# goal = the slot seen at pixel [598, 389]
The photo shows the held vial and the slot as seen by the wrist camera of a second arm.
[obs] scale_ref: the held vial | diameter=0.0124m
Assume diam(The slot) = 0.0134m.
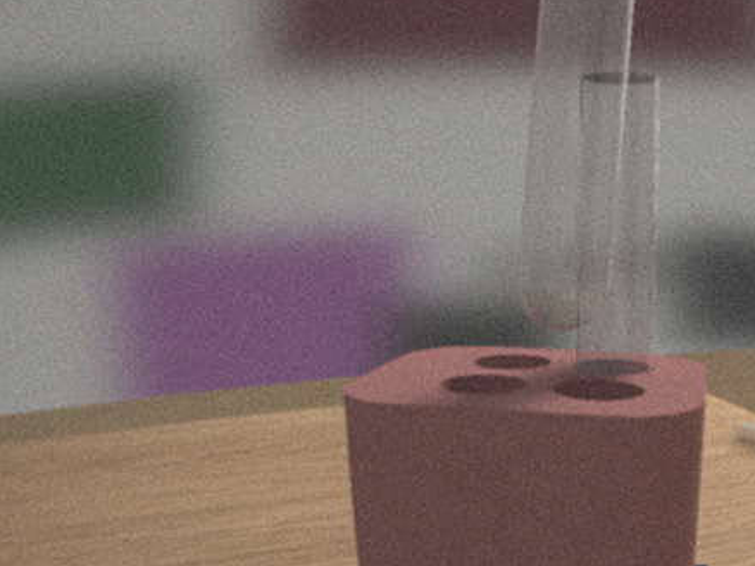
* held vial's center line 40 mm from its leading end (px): [583, 39]

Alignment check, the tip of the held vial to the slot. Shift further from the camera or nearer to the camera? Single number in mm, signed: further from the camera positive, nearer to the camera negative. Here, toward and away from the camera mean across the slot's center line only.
3.8

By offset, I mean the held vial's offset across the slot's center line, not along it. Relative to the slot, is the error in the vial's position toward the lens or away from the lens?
Toward the lens
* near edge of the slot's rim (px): [599, 400]
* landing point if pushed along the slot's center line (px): [559, 395]
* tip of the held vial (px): [560, 328]
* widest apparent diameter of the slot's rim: 93 px
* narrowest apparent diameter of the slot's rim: 21 px

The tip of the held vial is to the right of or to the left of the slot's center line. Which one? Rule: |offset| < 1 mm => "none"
left

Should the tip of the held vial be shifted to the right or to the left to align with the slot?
right
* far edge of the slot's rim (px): [597, 379]

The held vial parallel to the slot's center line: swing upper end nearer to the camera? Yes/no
yes

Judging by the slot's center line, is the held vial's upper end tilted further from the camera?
yes
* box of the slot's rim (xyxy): [552, 379, 645, 400]
